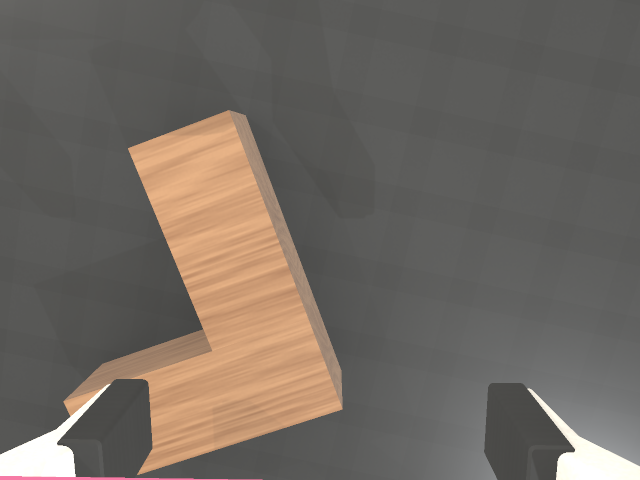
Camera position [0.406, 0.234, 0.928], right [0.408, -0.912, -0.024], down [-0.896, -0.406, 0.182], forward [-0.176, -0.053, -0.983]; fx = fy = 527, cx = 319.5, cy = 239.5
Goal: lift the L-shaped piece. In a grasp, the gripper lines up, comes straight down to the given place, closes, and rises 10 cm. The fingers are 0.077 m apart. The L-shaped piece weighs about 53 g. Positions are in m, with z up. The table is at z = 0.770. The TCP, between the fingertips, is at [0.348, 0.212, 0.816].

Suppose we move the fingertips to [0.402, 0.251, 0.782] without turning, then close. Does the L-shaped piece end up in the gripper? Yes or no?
Yes
